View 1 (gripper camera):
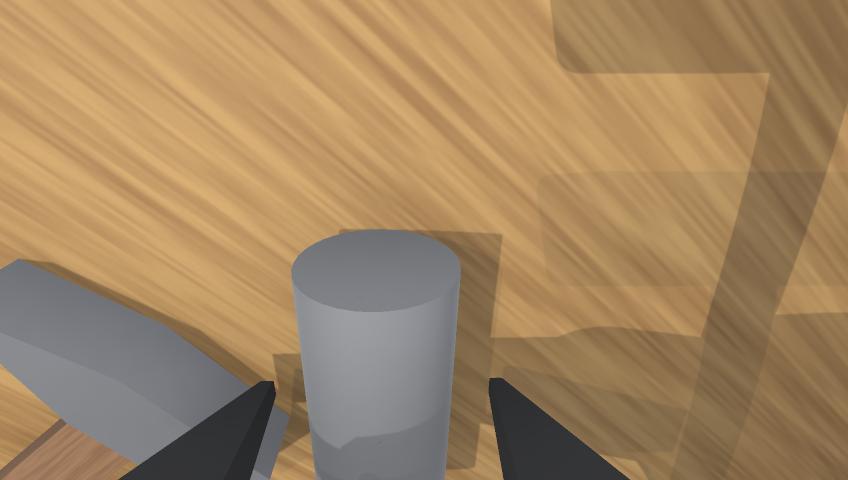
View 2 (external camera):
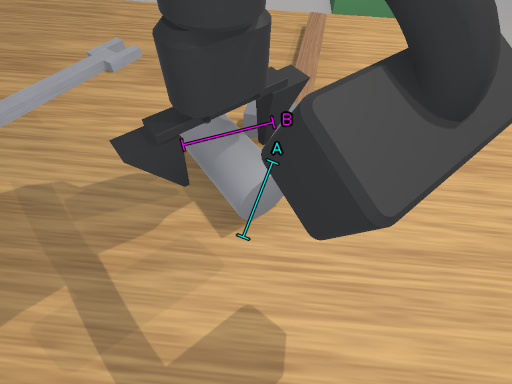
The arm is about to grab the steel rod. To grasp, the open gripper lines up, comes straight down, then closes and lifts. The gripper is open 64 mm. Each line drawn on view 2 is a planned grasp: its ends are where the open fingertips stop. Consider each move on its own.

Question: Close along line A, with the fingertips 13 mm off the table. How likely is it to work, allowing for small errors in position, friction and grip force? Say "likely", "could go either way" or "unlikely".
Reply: unlikely

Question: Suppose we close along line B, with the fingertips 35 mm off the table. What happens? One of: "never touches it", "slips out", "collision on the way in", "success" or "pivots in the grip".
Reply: slips out
